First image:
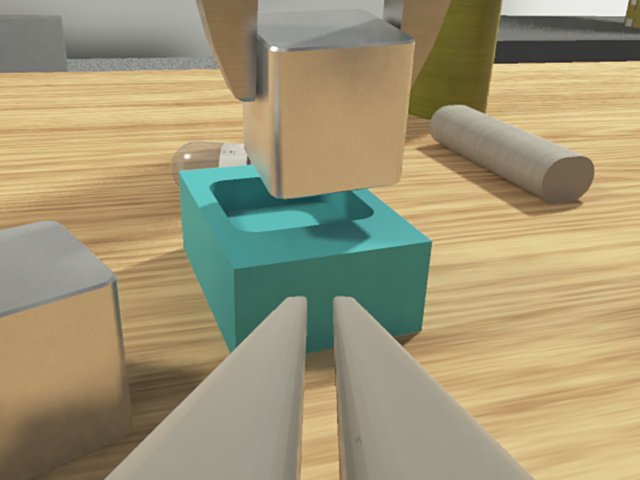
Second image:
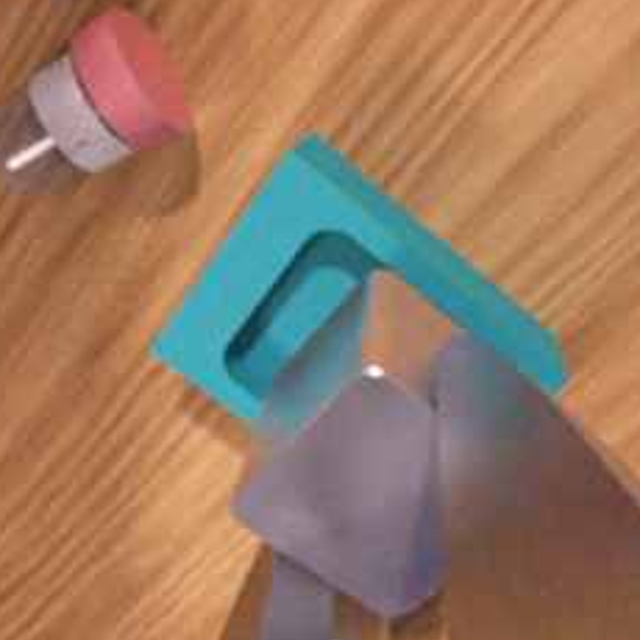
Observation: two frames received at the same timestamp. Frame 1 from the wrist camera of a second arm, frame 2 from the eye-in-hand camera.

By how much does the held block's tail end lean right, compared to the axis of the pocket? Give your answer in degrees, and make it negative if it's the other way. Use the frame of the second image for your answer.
4
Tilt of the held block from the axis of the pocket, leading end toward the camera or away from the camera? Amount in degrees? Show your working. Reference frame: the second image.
Leading end at [389, 385]
30 mm back along its center line: [385, 457]
If it were straight, that would be at [378, 444]
The difference has a component of 11.0 px away from the camera
At about 4.21 px/mm, that's 11.0 / 4.21 = 2.6 mm
Its tail end leans asin(2.6 / 30) = 5° that way, so its leading end points toward the camera
Answer: 5 degrees toward
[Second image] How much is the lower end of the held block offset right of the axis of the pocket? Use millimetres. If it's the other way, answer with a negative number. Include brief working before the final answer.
Leading end at [389, 385], pocket at [344, 355]
Gap along the axis ≈ 16.0 mm
Pushed straight in, it lands at [394, 360]
Its miss has a component of 49.4 px right
Scale that way ≈ 3.84 px/mm
Offset = 49.4 / 3.84 = 12.9 mm
Answer: 12.9
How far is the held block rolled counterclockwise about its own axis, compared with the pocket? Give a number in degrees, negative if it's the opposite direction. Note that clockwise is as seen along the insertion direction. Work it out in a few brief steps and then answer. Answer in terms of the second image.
Across its leading end, its midline runs from [318, 331] to [455, 436]
Matched to the pocket, that would run from [316, 333] to [458, 434]
So it's rolled about 2° clockwise
Answer: -2
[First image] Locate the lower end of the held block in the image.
[319, 164]
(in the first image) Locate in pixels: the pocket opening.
[288, 198]
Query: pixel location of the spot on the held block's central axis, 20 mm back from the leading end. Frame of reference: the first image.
[320, 109]
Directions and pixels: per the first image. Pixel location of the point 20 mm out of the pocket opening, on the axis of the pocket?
[289, 146]
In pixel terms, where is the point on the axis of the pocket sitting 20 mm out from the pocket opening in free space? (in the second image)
[333, 387]
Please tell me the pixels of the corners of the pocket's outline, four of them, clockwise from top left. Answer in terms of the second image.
[324, 214], [485, 345], [361, 475], [211, 365]
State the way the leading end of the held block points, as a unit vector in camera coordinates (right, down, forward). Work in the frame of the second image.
[0.05, -0.55, 0.84]
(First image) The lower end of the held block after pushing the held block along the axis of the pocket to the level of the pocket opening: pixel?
[317, 206]
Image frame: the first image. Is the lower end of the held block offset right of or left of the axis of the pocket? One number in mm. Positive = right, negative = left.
10.7
